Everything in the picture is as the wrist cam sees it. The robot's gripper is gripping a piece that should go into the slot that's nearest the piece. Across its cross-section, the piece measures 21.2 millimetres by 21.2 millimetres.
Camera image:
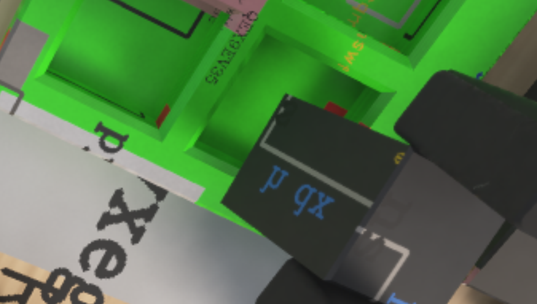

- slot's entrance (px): [287, 122]
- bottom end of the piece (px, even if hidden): [297, 170]
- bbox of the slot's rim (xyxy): [193, 35, 384, 203]
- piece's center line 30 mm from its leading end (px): [418, 239]
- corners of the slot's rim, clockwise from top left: [268, 35], [384, 95], [304, 203], [193, 149]
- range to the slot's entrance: 15.6 cm
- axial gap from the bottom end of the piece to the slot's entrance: 6.7 mm
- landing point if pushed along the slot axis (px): [286, 156]
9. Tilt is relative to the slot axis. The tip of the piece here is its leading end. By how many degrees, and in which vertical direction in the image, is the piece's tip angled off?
4° down
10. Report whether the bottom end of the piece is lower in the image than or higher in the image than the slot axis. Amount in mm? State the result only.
lower, 6.4 mm
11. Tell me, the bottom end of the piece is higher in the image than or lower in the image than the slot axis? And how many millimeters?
lower, 6.4 mm
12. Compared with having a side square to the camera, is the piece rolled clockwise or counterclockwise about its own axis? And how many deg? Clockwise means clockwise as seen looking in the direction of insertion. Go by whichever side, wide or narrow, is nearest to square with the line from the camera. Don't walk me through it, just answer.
counterclockwise, 3 degrees
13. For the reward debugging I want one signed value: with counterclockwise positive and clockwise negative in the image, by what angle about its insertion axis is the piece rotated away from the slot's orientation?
-2°
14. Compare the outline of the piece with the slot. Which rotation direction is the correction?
Counterclockwise
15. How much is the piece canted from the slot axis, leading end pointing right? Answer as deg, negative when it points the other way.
-16
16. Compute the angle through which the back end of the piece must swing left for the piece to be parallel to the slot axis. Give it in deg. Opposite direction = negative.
+16
